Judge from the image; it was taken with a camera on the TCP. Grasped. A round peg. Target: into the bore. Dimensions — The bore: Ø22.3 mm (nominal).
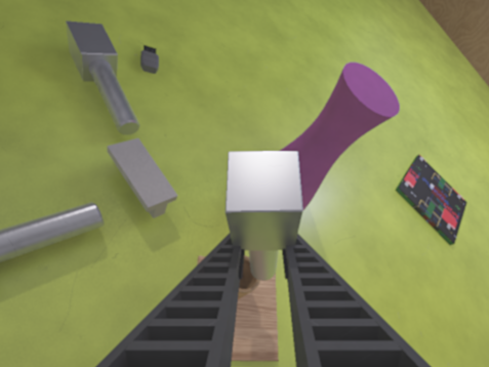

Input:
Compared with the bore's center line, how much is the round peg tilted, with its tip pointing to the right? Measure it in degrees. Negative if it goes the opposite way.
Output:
25

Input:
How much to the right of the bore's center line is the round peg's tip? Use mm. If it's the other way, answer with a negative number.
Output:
9.5
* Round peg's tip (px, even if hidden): (263, 268)
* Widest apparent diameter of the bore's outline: 31 px
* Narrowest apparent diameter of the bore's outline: 28 px
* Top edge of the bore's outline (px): (244, 258)
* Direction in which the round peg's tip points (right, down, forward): [0.00, 0.46, 0.89]
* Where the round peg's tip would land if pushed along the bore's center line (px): (256, 274)
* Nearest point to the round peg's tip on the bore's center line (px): (250, 267)
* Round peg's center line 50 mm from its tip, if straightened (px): (301, 241)
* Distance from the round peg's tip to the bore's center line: 9.5 mm
